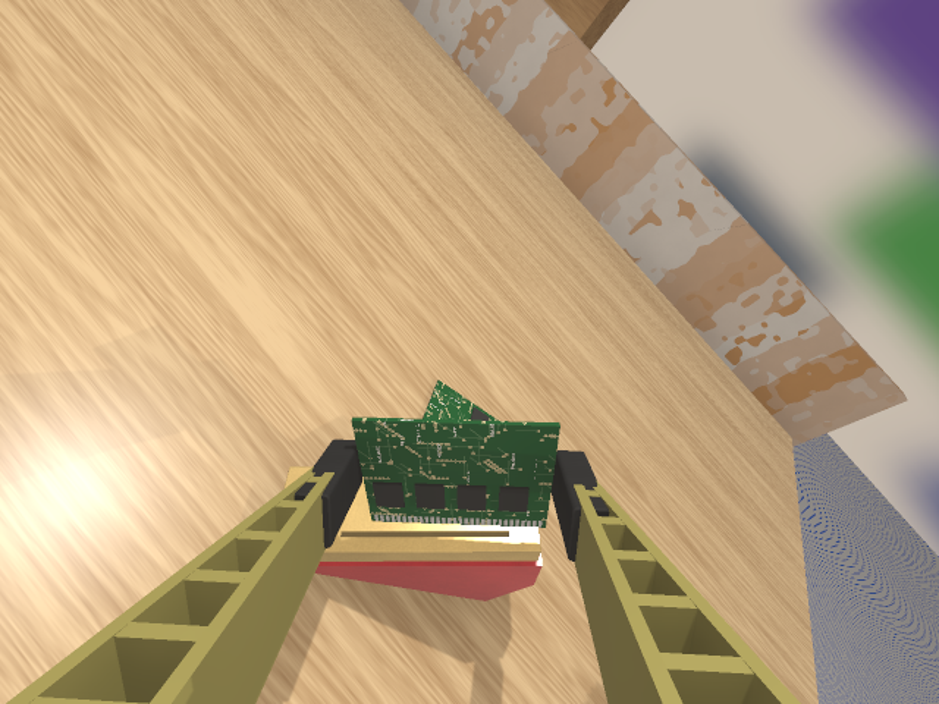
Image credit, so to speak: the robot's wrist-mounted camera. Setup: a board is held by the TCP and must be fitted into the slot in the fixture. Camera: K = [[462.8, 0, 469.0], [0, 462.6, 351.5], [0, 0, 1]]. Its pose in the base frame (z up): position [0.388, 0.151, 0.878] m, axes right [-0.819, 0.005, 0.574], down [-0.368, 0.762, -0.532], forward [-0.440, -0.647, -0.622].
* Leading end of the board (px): (458, 522)
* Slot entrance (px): (425, 534)
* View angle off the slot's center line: 19°
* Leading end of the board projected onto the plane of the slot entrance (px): (458, 532)

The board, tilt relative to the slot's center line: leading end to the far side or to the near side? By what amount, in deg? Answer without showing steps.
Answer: Near side, 15°

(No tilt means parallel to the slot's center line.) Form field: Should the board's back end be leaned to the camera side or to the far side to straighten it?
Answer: The back end should be leaned 15° to the camera side.

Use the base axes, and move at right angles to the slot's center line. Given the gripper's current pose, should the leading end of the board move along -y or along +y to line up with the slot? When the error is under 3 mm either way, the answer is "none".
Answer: none

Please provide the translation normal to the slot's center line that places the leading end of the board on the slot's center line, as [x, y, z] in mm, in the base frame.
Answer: [10.2, 0.8, -7.0]

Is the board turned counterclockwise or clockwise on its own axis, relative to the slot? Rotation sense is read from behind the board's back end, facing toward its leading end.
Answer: Clockwise

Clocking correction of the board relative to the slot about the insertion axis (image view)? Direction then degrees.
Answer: CCW 3 deg

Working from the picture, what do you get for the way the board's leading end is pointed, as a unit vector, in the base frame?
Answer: [-0.56, 0.26, -0.79]

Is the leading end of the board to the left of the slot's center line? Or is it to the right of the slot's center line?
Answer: Right

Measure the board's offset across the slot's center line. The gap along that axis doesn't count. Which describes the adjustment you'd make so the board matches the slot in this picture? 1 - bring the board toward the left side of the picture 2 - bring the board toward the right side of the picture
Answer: 1
